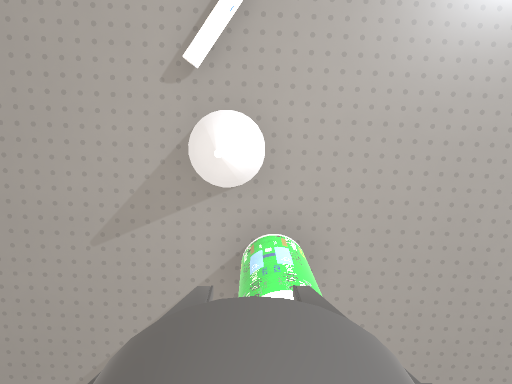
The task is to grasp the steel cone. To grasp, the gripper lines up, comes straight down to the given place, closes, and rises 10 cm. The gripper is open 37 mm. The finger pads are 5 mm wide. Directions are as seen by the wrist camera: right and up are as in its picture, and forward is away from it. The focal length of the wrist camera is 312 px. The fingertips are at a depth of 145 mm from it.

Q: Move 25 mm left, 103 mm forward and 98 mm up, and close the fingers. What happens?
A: The fingers miss it, and close on air.

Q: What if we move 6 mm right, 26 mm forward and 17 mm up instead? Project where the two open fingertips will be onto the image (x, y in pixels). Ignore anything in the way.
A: (231, 244) and (298, 243)

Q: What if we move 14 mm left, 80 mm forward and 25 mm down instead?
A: (209, 289) and (260, 289)
